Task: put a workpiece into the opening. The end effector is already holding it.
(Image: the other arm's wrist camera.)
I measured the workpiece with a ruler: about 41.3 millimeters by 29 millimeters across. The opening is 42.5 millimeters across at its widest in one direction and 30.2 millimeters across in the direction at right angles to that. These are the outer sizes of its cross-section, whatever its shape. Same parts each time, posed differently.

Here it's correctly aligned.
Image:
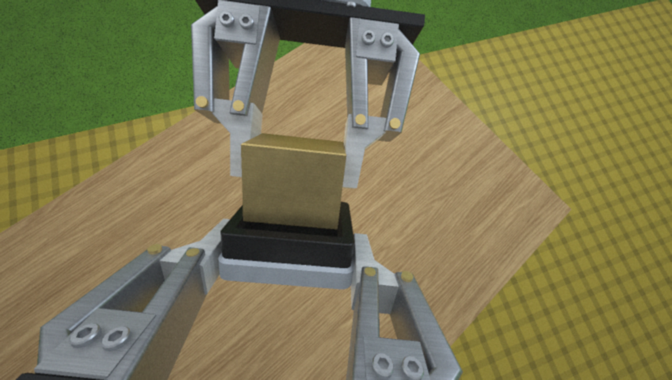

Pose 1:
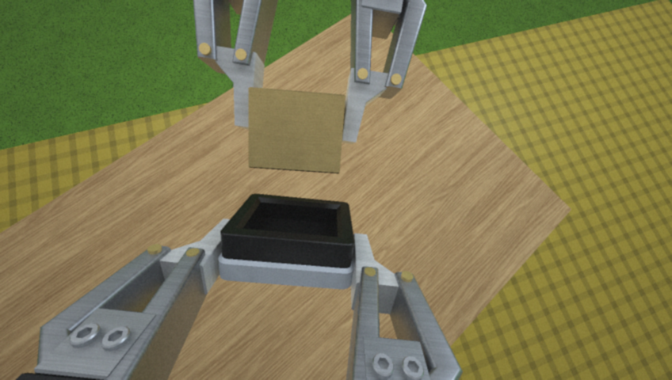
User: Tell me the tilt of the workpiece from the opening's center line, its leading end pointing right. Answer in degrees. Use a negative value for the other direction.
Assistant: 1

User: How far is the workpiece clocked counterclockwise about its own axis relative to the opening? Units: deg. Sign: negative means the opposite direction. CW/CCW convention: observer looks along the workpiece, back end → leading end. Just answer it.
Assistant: 0

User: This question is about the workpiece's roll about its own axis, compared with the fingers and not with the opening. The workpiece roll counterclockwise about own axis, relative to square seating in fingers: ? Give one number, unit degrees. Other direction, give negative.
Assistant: -1

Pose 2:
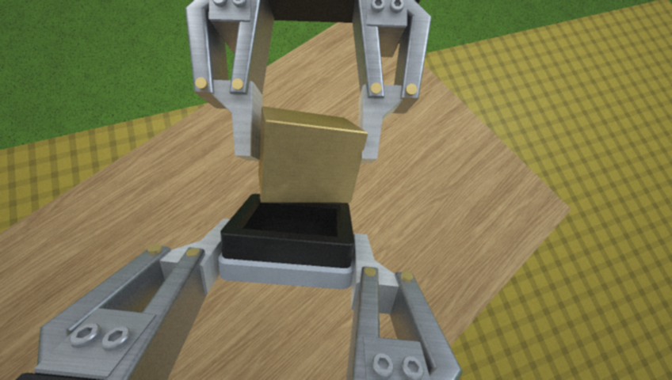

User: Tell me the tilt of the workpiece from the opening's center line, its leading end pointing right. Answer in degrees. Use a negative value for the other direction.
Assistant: -4

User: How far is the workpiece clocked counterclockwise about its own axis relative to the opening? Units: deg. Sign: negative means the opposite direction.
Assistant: 18

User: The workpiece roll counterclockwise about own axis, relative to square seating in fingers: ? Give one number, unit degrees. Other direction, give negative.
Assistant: 18

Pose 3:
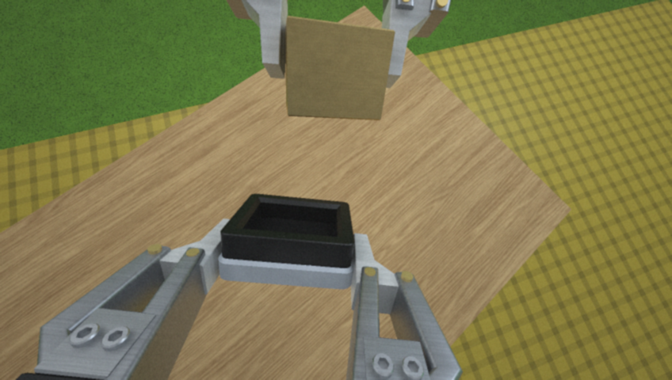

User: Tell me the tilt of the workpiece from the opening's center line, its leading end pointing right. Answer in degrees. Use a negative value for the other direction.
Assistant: 2

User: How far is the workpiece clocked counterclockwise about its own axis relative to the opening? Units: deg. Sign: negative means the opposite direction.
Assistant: 12

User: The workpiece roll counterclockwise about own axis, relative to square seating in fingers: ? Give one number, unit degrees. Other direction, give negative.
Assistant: 10

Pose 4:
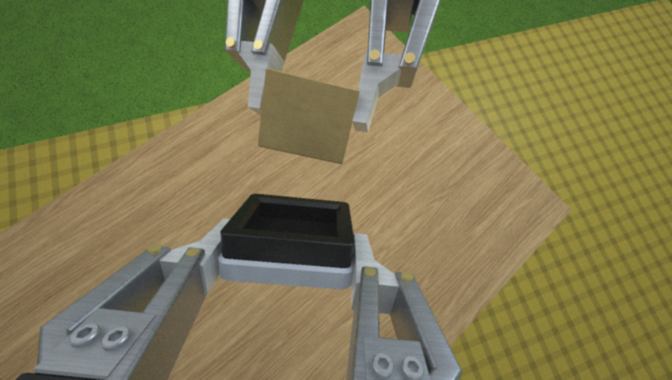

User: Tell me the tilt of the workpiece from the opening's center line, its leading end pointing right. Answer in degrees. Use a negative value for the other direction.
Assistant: -6

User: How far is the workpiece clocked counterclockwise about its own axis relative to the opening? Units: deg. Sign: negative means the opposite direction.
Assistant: 0

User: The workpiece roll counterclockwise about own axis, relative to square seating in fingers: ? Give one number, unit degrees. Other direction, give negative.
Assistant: 14

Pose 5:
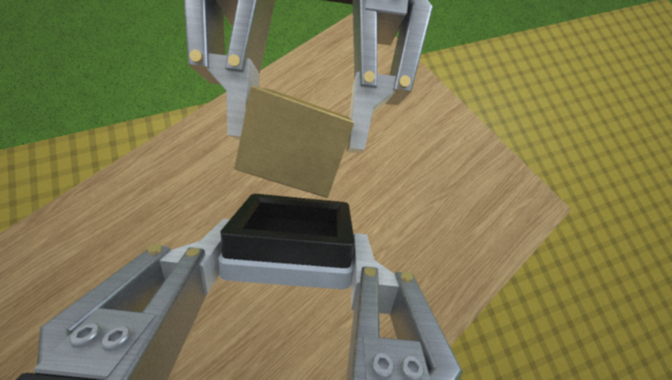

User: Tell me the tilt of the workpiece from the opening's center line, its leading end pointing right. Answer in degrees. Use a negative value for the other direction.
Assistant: -13

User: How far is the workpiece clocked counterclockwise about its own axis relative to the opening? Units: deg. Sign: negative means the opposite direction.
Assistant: 0

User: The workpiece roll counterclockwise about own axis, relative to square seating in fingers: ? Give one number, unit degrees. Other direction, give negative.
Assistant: 0

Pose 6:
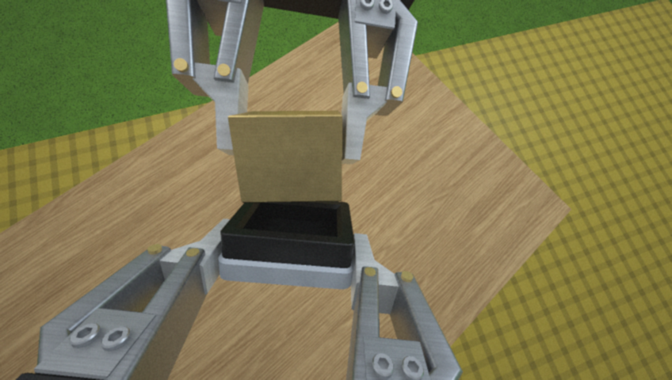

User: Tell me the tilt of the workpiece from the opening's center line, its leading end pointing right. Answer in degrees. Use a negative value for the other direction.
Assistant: 6

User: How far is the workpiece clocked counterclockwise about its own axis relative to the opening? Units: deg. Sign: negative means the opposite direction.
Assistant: 1

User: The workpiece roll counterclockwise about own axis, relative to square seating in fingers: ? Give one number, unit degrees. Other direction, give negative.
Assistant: -5

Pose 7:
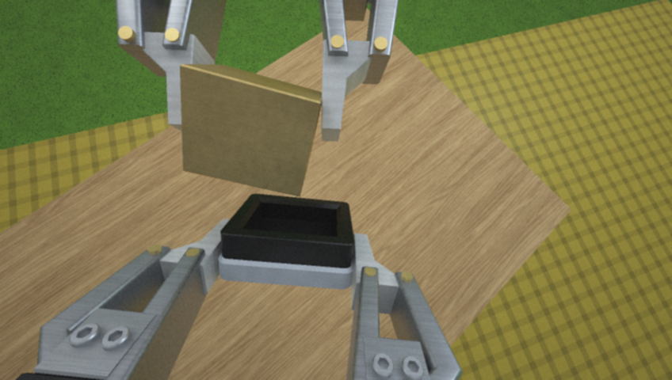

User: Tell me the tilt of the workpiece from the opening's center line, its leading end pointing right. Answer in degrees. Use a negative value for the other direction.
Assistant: -7

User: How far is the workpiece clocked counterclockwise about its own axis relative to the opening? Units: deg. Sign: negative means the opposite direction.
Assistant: 1

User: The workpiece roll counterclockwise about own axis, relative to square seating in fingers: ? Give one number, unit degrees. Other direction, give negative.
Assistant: -1
